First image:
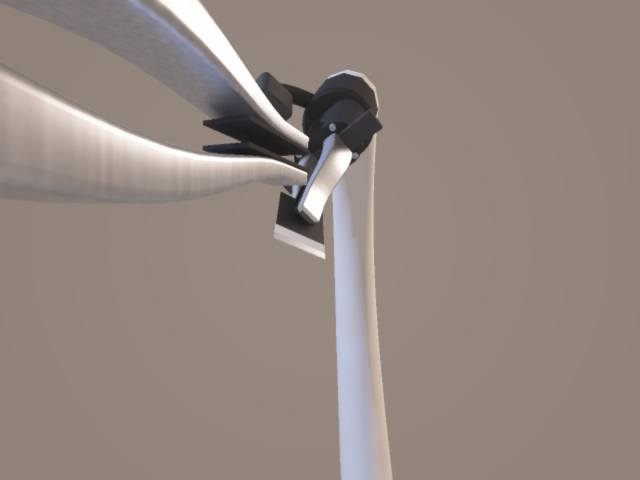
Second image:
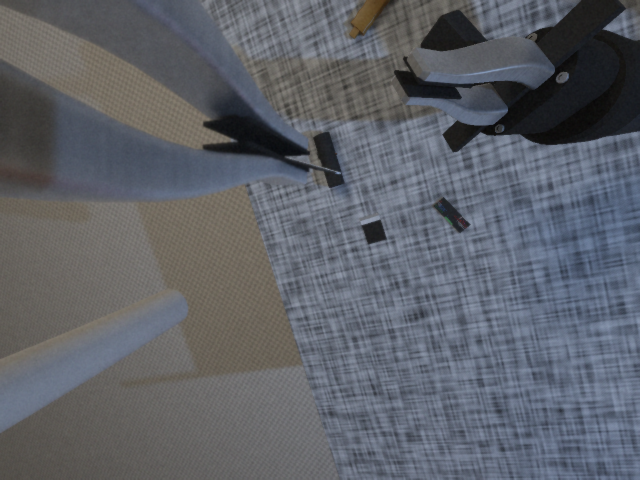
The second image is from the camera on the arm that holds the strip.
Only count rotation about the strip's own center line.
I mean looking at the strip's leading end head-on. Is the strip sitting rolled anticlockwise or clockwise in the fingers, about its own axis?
Anticlockwise
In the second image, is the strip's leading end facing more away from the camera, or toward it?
Away
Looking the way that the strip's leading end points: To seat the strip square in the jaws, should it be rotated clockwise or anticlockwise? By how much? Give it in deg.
16 degrees anticlockwise
